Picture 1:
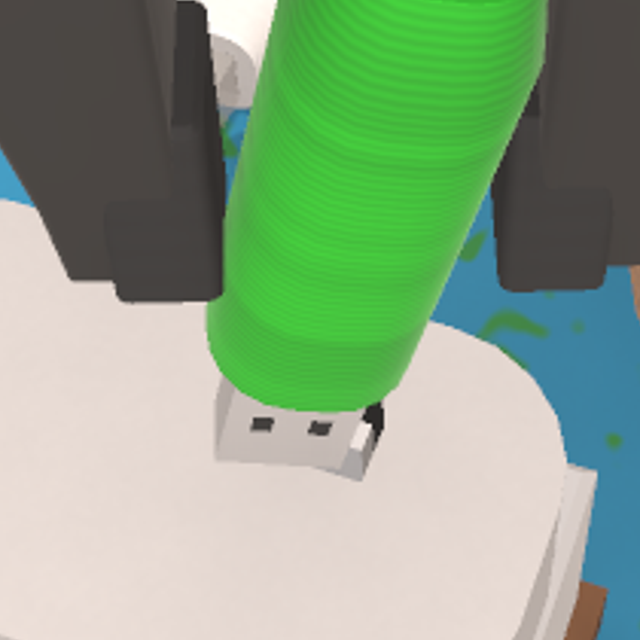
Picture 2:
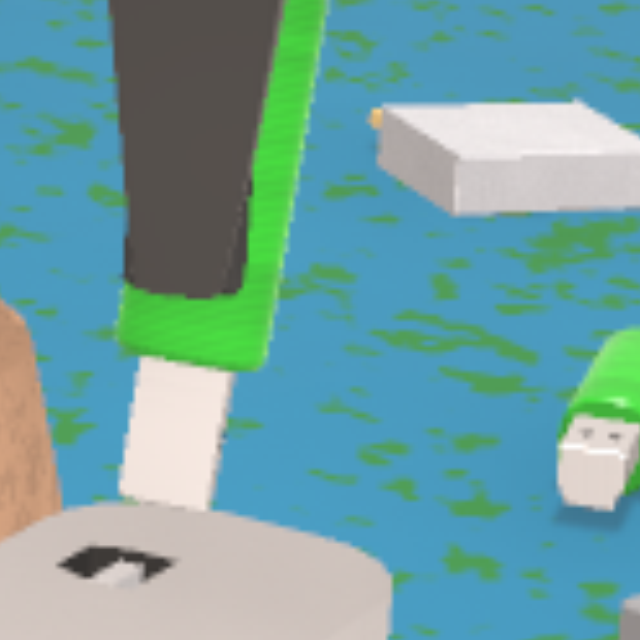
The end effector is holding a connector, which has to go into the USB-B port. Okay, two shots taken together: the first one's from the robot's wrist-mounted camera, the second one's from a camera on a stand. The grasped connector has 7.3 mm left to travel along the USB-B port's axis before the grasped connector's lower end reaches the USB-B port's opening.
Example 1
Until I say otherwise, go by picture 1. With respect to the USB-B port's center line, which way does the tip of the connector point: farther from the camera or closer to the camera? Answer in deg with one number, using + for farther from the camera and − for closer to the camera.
+5.3
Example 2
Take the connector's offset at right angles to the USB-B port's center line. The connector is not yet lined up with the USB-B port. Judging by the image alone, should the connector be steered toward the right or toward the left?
Toward the right
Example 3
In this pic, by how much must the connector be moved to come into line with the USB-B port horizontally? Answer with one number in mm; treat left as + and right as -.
-3.0 mm
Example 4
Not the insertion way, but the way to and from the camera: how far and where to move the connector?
3.9 mm farther from the camera
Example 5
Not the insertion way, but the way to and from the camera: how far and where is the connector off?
3.9 mm too close to the camera
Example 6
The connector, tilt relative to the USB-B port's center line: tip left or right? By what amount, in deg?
11.4° left
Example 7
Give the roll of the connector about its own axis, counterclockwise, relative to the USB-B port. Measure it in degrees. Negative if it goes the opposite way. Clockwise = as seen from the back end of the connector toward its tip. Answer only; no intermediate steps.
+21.3
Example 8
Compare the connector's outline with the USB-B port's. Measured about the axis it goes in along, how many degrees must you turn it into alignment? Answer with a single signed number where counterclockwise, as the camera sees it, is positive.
-21.3 degrees
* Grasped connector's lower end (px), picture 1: [277, 414]
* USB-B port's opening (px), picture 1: [322, 418]
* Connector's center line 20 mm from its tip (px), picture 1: [332, 252]
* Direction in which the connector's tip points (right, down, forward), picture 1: [-0.22, 0.51, 0.83]
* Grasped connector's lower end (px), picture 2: [165, 499]
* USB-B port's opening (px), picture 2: [114, 565]
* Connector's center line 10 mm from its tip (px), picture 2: [185, 380]
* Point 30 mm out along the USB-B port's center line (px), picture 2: [136, 219]
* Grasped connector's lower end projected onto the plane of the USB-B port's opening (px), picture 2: [159, 582]
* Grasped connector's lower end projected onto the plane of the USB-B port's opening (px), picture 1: [283, 471]
